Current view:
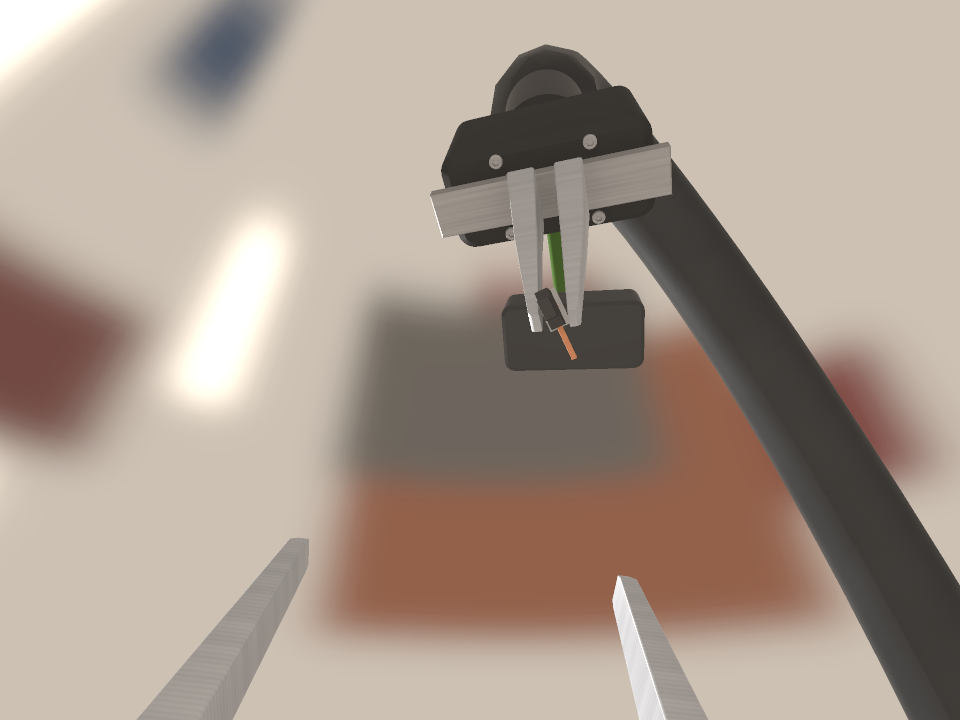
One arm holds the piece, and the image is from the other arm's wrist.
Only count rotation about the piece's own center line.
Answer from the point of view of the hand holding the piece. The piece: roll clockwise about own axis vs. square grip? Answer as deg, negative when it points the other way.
17

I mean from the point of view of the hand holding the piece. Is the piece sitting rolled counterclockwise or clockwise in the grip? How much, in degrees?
17 degrees clockwise

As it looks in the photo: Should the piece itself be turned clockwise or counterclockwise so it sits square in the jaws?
Clockwise
